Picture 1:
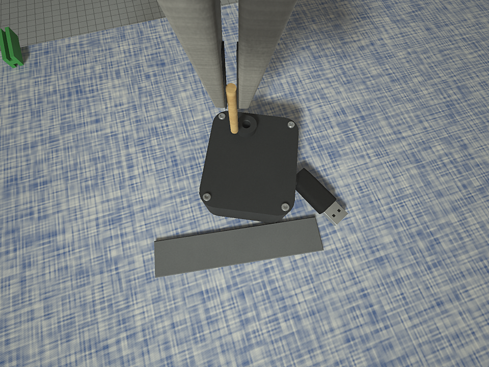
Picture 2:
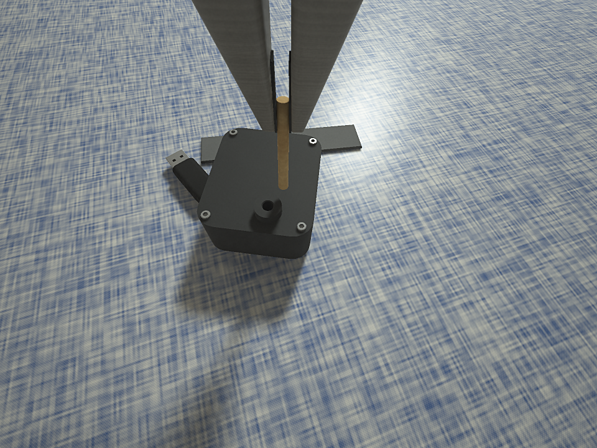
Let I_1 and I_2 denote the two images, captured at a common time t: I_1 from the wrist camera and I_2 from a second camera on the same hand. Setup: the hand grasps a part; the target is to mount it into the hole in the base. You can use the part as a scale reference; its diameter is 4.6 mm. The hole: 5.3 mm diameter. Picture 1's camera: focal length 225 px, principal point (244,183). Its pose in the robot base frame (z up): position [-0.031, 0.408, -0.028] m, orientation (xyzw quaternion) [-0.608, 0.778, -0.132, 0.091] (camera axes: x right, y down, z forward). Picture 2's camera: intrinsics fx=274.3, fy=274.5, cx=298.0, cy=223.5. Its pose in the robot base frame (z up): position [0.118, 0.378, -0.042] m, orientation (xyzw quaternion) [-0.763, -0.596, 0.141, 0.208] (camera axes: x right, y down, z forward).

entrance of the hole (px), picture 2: (267,205)
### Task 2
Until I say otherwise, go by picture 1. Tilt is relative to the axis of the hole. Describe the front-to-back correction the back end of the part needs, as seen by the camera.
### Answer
Leaning away from the camera
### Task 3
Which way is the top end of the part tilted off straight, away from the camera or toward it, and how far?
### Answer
Toward the camera, 7.9 degrees
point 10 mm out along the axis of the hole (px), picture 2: (266,193)
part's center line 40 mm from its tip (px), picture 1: (231,91)
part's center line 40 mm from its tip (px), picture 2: (283,106)
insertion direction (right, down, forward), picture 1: [-0.02, 0.31, 0.95]
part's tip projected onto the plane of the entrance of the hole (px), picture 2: (283,192)
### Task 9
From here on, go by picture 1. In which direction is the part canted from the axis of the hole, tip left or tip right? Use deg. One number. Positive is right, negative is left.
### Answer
0.6
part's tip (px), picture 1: (234,130)
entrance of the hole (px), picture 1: (246,124)
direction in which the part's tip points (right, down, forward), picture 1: [-0.01, 0.18, 0.98]
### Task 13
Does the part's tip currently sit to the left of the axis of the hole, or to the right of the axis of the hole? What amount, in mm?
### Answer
left, 7.3 mm
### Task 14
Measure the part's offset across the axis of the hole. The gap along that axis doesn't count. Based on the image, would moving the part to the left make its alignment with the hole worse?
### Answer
Yes
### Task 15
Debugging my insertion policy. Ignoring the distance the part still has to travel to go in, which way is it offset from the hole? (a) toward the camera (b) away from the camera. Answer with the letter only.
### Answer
a
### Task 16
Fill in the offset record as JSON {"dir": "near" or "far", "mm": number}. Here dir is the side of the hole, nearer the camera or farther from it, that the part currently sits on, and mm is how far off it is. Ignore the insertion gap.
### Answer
{"dir": "near", "mm": 7.6}
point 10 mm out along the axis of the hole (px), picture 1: (246,114)
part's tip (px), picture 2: (283,186)
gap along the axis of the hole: 5.2 mm
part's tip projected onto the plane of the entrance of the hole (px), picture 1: (234,134)
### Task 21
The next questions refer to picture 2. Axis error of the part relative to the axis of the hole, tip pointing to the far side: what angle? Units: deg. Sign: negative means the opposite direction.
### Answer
-7.8
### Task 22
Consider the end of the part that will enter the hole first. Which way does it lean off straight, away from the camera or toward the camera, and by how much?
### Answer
Toward the camera, 7.8°
